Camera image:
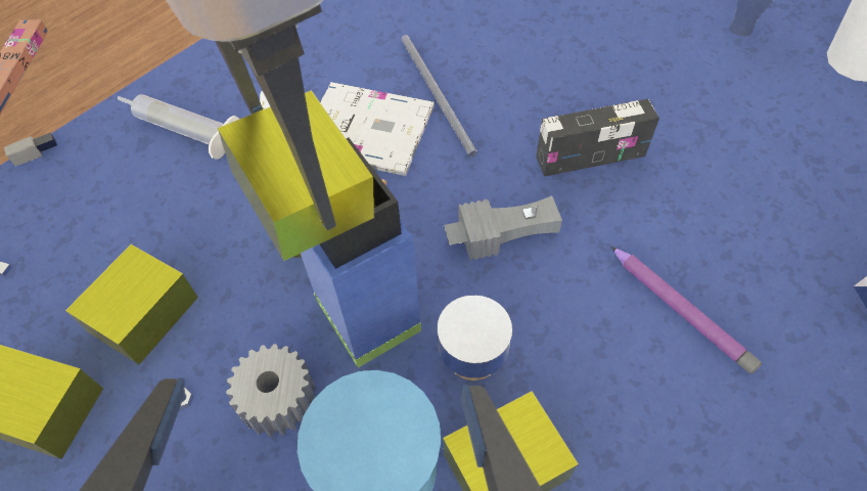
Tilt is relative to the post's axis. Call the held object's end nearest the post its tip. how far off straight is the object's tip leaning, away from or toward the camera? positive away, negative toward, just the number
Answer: +3°
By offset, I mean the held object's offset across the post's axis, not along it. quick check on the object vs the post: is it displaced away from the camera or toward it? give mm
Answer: toward the camera, 5.3 mm
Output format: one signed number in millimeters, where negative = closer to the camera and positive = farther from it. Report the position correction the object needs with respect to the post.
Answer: 5.3
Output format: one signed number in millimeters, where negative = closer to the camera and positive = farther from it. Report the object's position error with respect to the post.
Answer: -5.3
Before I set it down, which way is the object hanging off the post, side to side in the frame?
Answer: Left
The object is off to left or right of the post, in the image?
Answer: Left
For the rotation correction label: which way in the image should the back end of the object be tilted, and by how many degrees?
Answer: Left, 4°
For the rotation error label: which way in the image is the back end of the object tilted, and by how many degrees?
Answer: Right, 4°
